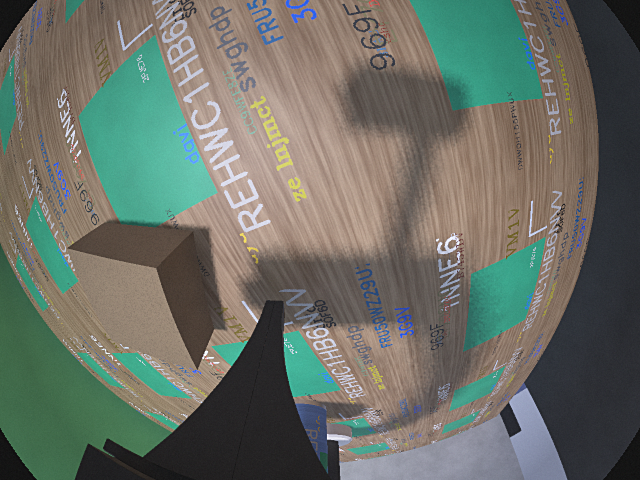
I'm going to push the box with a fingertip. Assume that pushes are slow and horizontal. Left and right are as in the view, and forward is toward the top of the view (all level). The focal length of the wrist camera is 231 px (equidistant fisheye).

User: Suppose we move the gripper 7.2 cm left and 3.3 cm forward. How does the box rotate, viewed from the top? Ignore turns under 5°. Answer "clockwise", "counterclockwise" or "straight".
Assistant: counterclockwise
